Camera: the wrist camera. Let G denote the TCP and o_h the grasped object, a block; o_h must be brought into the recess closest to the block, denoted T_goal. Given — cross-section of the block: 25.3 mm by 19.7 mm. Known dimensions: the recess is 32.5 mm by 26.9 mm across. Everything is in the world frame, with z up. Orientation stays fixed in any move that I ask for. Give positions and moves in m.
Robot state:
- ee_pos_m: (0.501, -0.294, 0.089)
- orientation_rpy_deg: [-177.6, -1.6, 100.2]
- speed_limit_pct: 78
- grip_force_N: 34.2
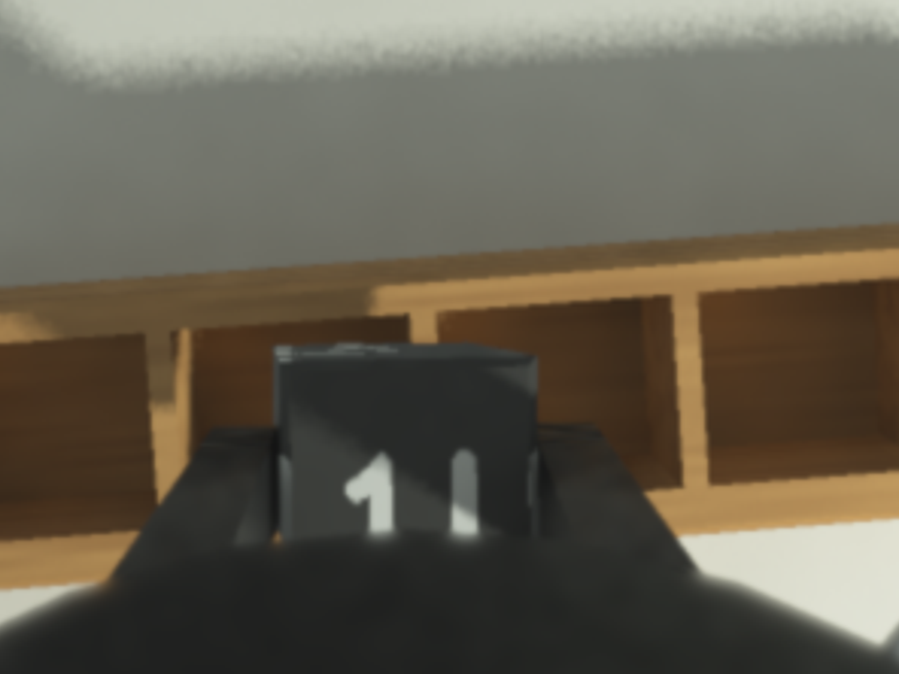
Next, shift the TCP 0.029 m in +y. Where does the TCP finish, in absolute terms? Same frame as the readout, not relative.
(0.501, -0.265, 0.089)
